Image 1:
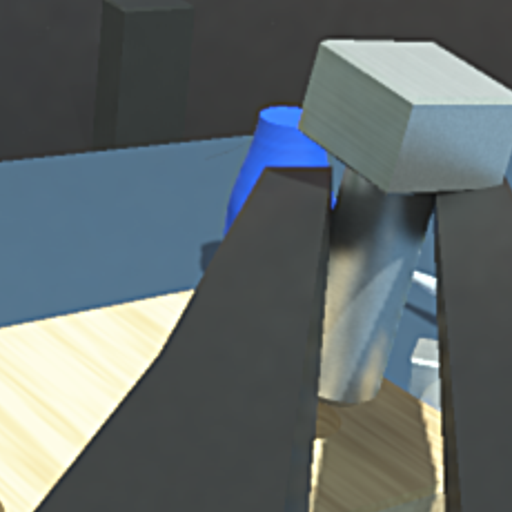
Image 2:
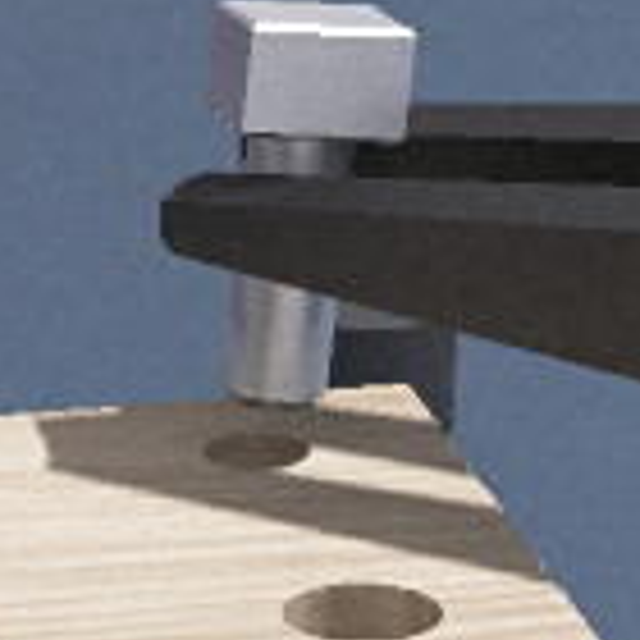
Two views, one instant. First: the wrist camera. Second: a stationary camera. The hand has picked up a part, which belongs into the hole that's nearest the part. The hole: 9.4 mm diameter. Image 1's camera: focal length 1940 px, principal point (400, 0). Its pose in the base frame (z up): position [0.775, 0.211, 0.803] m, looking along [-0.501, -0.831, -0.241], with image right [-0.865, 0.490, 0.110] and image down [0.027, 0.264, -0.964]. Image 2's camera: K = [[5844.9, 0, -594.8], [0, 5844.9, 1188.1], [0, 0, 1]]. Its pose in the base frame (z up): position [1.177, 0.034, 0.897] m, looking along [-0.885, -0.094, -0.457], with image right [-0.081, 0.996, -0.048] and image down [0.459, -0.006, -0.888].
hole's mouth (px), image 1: (293, 418)
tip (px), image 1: (329, 389)
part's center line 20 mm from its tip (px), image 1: (384, 203)
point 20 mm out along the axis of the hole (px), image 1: (313, 225)
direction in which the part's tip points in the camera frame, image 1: [-0.27, 0.93, 0.25]
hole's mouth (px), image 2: (256, 451)
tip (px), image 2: (272, 403)
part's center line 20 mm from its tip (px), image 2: (297, 175)
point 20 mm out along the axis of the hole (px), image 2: (260, 230)
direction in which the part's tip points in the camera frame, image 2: [-0.06, 0.94, 0.34]
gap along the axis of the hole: 3.4 mm
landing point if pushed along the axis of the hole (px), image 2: (271, 439)
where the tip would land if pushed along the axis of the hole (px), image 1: (326, 420)
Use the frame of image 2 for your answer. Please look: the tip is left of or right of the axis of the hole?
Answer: right
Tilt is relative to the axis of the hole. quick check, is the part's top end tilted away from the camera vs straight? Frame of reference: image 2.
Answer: yes
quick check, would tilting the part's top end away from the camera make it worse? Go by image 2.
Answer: yes
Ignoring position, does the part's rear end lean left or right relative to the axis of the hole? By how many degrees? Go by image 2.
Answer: right, 5°
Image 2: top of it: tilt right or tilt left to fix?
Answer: left
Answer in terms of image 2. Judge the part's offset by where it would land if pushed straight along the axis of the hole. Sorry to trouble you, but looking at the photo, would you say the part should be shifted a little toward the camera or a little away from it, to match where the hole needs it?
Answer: toward
